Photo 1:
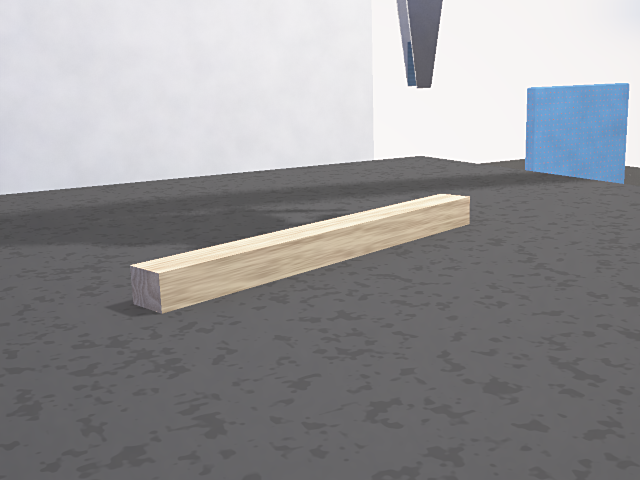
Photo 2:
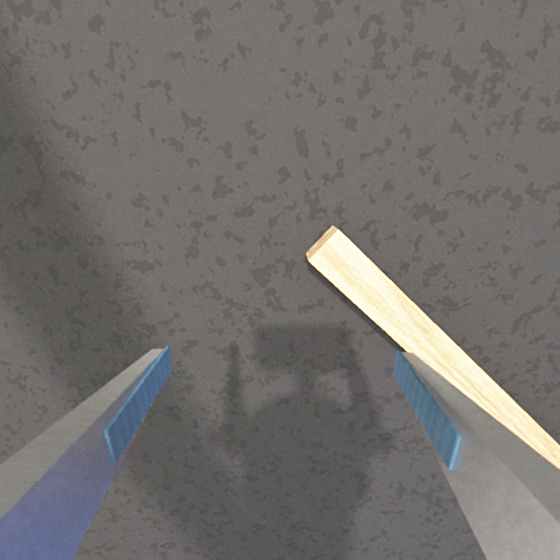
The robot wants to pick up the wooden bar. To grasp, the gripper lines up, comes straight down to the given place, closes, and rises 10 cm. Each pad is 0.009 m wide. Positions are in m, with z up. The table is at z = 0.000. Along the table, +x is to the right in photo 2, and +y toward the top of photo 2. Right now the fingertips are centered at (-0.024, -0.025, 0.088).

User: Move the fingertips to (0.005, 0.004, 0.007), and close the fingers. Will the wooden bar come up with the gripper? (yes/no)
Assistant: no

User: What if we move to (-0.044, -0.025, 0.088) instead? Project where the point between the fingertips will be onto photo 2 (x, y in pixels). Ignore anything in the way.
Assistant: (216, 359)

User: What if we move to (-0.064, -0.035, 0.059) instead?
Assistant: (188, 338)

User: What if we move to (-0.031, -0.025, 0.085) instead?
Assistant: (258, 354)
